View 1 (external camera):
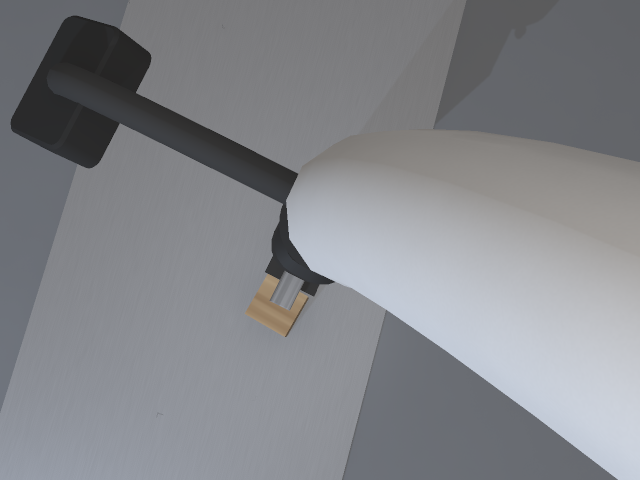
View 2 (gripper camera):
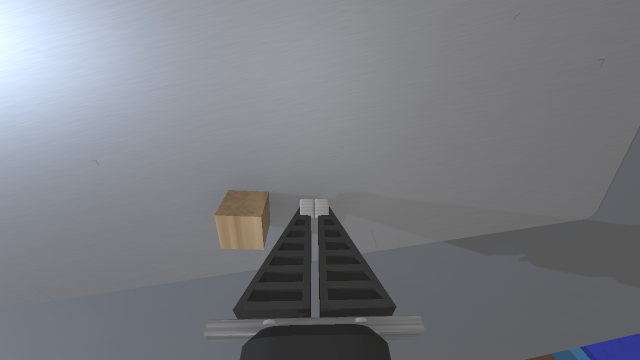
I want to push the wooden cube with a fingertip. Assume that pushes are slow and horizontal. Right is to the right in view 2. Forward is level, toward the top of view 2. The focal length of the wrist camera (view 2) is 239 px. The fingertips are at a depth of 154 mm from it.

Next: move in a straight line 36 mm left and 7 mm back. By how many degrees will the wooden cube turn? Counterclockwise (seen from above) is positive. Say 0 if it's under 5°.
0

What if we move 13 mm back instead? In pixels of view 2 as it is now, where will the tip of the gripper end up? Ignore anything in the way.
(314, 223)
